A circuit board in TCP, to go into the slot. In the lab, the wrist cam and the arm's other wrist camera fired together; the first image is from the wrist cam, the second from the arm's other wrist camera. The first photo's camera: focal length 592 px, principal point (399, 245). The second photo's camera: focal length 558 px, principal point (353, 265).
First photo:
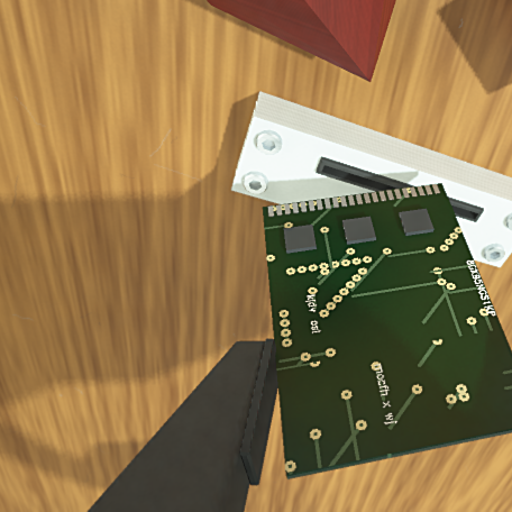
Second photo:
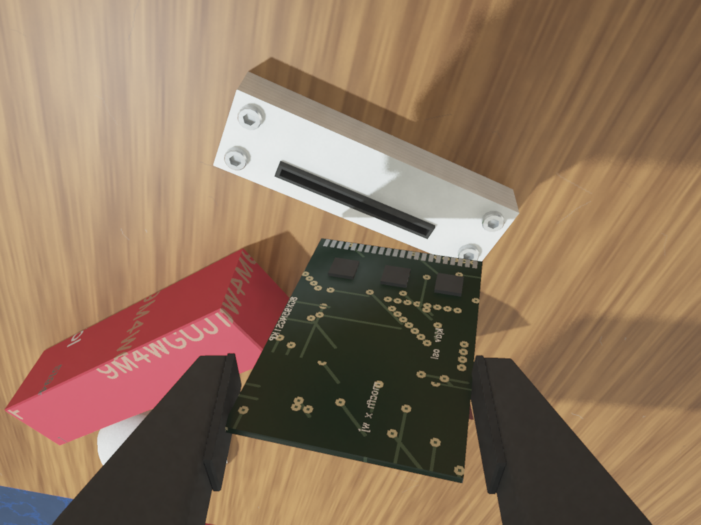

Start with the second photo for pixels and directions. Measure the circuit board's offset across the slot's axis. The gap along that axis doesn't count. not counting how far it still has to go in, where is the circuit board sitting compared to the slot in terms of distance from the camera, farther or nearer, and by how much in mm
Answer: farther, 7.8 mm
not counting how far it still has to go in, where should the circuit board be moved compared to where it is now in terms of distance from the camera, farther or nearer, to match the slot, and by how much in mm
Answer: nearer, 7.8 mm
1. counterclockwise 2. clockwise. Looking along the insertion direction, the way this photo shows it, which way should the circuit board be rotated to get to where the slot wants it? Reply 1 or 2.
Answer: 2
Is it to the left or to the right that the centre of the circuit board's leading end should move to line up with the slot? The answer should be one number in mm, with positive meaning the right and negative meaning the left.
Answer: -13.5
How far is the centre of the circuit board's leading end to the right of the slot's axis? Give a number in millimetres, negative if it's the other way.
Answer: 13.5
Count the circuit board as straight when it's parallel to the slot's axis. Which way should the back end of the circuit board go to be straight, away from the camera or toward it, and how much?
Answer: Away from the camera, 3 degrees.
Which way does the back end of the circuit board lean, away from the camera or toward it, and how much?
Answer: Toward the camera, 3 degrees.
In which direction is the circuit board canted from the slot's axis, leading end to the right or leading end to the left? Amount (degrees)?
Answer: right, 9°
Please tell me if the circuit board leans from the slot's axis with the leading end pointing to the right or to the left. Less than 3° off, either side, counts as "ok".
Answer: right
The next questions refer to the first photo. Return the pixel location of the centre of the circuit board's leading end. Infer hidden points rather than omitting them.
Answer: (354, 196)
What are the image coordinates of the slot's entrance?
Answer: (403, 193)
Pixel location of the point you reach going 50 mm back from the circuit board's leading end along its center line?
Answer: (395, 360)
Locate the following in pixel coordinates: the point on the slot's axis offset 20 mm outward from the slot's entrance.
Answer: (408, 241)
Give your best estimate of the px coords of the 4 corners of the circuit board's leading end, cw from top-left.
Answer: (263, 206), (440, 182), (440, 187), (264, 210)
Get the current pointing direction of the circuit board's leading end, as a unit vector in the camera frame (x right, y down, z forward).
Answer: [-0.21, -0.71, 0.67]
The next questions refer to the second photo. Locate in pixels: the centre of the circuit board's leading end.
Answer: (399, 251)
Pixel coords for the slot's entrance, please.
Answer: (356, 203)
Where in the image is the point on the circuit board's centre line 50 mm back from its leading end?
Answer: (360, 379)
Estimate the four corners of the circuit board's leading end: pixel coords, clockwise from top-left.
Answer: (322, 237), (481, 260), (480, 265), (322, 242)
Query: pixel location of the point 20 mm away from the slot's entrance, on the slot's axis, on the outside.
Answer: (350, 245)
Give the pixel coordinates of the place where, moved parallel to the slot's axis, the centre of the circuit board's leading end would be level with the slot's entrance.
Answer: (400, 228)
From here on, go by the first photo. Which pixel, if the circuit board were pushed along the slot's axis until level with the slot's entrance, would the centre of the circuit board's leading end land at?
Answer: (354, 171)
